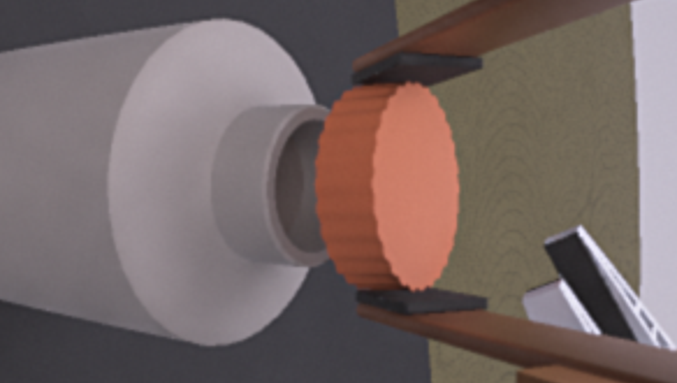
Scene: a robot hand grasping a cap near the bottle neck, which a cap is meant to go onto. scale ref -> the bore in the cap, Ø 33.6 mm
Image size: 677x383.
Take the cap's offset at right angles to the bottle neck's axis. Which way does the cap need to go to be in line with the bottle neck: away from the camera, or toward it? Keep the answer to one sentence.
It needs to go toward the camera.

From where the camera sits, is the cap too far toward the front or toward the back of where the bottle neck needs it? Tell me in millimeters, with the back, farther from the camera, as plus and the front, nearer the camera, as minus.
+3 mm

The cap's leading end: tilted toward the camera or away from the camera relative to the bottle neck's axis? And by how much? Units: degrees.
toward, 4°

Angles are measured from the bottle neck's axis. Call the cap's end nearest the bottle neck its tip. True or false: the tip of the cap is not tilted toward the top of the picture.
True

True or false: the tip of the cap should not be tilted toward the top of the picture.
False
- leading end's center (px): [367, 187]
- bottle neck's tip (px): [316, 186]
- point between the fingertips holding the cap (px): [390, 187]
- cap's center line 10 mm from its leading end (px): [414, 186]
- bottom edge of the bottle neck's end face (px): [313, 264]
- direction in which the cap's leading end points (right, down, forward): [-0.87, 0.01, 0.49]
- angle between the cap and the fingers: 41°
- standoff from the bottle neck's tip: 10 mm
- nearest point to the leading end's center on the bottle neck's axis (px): [358, 187]
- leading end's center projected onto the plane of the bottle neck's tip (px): [325, 186]
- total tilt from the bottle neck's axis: 5°
